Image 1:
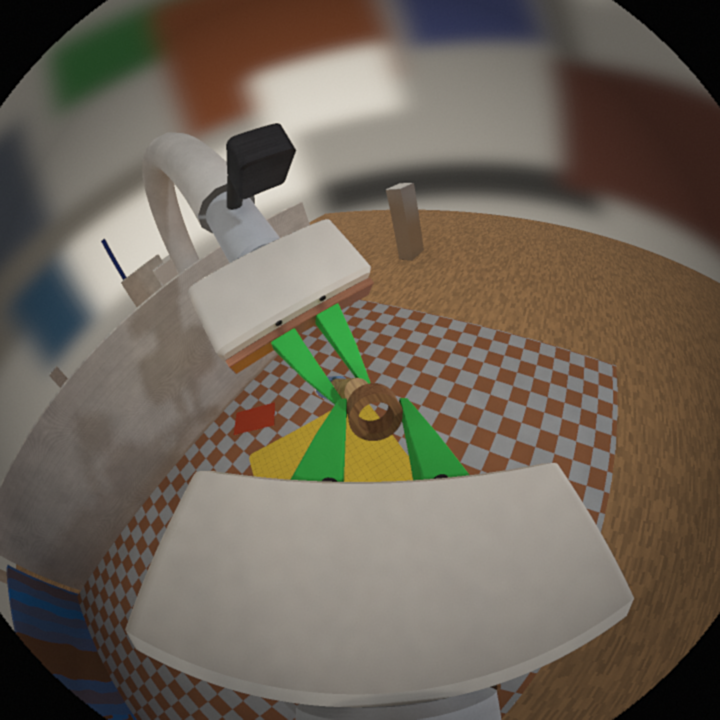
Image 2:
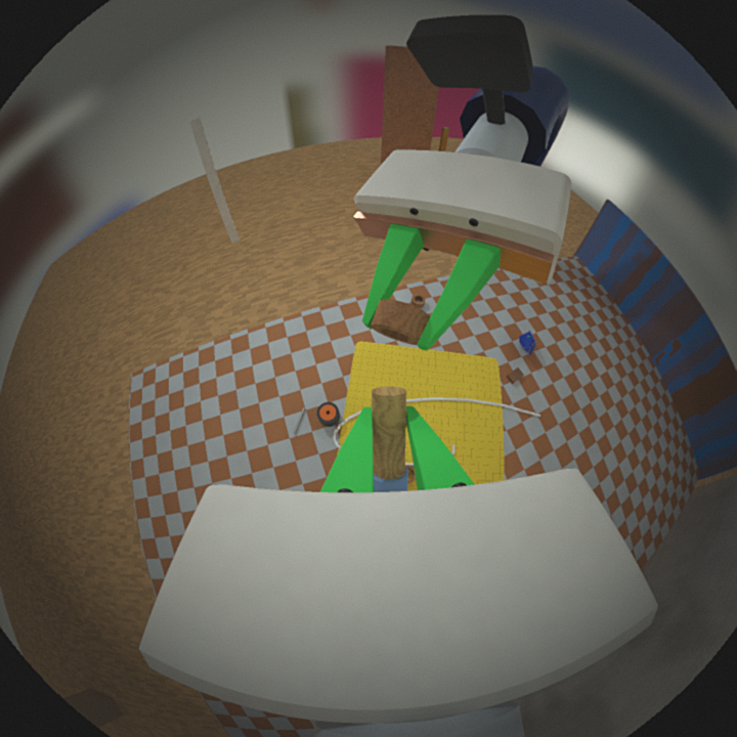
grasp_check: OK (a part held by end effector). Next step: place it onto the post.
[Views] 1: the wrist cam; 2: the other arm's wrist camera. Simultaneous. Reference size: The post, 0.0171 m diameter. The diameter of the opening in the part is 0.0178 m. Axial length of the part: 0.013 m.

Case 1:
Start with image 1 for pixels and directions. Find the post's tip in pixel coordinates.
[357, 391]
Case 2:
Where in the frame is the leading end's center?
[371, 406]
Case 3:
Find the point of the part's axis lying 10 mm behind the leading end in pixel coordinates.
[375, 415]
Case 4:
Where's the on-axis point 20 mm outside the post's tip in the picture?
[369, 393]
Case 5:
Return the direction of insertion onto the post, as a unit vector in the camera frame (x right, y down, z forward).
[-0.33, 0.07, 0.94]
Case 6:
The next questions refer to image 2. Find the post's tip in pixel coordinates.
[388, 390]
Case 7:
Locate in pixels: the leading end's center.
[396, 335]
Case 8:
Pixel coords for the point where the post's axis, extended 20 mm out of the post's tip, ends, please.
[388, 349]
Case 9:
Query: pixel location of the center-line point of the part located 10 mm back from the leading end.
[403, 316]
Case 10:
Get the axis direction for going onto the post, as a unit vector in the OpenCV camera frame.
[0.02, 0.98, 0.19]
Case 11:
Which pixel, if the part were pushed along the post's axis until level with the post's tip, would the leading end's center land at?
[396, 388]
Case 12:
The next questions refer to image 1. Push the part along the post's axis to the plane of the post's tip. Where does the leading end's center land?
[356, 402]
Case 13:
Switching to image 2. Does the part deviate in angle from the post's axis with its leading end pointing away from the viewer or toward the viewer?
Toward
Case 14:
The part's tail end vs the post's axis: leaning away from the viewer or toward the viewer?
Away
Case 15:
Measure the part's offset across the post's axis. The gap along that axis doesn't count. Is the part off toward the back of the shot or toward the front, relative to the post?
Toward the back
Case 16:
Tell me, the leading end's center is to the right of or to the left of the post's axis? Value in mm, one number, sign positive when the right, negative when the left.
3.9
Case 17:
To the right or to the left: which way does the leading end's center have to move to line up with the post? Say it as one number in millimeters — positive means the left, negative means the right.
3.9
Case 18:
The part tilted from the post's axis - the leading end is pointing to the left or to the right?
Left
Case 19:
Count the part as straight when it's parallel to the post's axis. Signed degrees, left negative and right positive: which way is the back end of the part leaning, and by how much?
+20°
